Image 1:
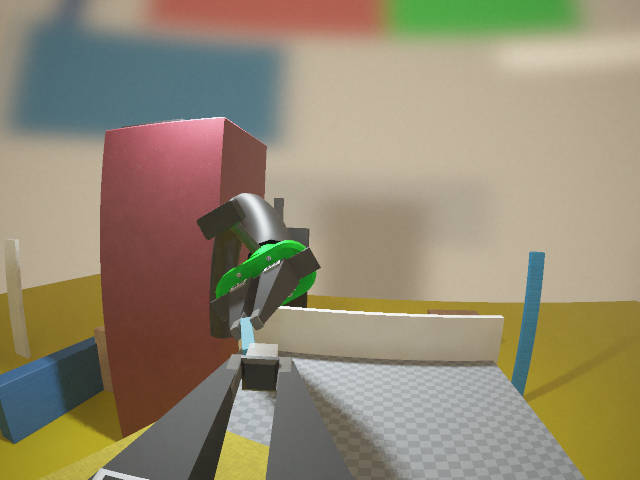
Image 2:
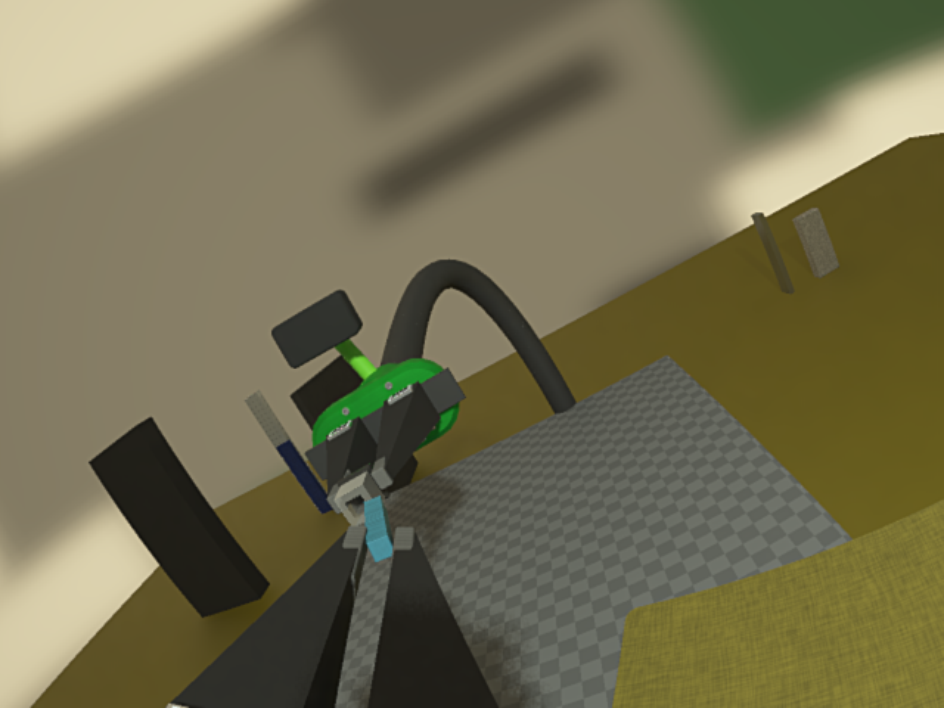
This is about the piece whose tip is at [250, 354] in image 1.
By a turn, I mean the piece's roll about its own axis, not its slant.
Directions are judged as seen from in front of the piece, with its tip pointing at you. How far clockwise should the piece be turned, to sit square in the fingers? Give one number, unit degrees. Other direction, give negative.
-22
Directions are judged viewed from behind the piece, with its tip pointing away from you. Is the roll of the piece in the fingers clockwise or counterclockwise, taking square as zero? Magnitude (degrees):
counterclockwise, 22°
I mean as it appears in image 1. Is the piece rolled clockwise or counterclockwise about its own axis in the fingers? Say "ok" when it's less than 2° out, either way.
clockwise
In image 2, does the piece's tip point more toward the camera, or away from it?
away
